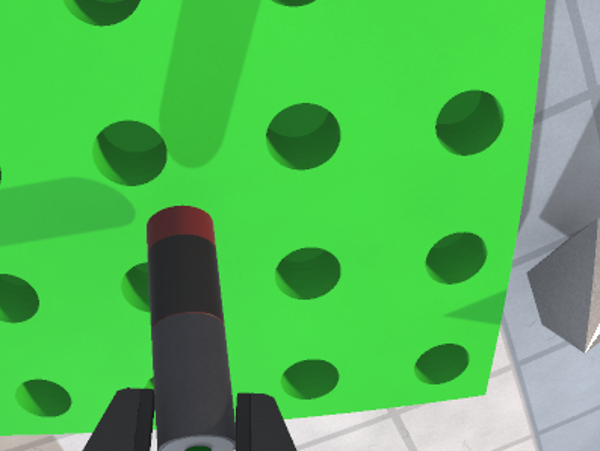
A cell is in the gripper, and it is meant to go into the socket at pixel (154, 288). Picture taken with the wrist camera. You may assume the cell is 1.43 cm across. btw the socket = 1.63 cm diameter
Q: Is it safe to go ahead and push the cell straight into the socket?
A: No. Swing the cell's rear end 5° left and 18° toward the camera, pivoting on its leading end. Move the cell 5.0 mm left and 25.7 mm away from the camera. Then guide it straight in.

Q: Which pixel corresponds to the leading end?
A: [179, 225]

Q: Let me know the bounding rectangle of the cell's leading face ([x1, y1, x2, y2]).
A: [146, 204, 213, 244]

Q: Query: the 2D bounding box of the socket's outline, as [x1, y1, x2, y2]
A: [121, 261, 187, 312]

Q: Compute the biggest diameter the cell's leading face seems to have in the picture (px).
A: 67 px

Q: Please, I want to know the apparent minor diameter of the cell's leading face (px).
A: 40 px

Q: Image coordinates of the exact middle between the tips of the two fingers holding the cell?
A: [195, 398]

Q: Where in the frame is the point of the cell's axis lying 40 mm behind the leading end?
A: [193, 399]

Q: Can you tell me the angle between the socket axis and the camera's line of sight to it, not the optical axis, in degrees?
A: 40°

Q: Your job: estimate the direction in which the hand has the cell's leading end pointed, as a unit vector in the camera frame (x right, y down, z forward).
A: [-0.08, -0.78, 0.62]

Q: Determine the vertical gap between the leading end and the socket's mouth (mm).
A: 9.5 mm

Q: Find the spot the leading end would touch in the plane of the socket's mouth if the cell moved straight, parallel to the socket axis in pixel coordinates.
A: [180, 200]

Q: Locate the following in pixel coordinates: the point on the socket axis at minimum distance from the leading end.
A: [152, 314]

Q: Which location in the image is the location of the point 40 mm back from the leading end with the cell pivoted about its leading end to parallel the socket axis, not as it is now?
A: [175, 359]
